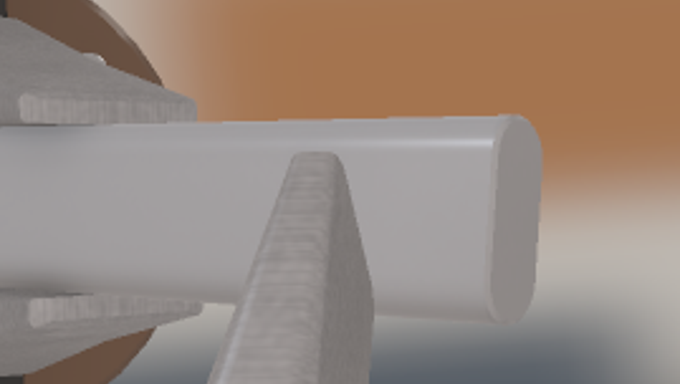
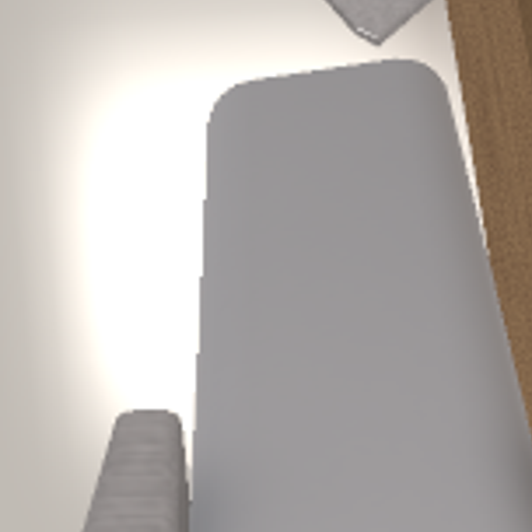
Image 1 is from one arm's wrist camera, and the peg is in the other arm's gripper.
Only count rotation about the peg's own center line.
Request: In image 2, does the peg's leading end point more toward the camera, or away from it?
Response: Away
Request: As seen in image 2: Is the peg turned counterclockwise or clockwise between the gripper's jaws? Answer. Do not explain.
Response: Counterclockwise
